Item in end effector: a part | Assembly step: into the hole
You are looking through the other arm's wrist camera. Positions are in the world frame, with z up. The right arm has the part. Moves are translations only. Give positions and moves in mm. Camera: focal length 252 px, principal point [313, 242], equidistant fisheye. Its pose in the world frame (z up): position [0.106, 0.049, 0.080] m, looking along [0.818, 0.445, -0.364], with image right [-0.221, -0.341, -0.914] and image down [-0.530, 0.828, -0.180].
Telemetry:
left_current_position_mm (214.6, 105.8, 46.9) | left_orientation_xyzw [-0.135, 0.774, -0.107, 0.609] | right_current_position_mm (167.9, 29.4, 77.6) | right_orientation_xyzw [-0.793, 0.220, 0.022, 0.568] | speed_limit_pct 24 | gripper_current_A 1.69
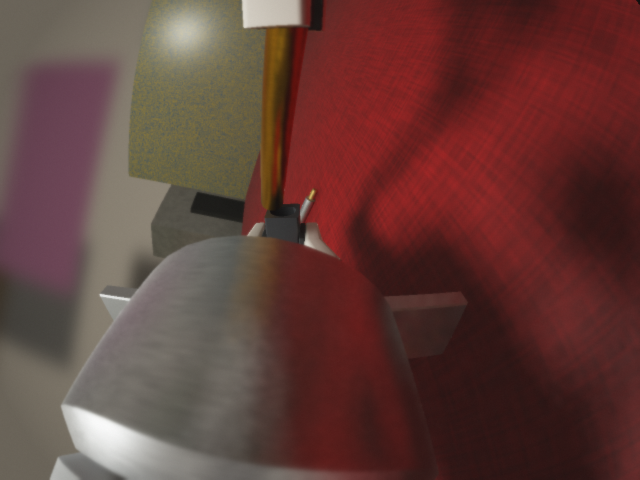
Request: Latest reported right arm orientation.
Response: [-0.793, 0.220, 0.022, 0.568]

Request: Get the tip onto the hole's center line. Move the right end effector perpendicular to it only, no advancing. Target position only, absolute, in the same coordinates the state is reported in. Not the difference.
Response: (163.1, 27.9, 73.7)
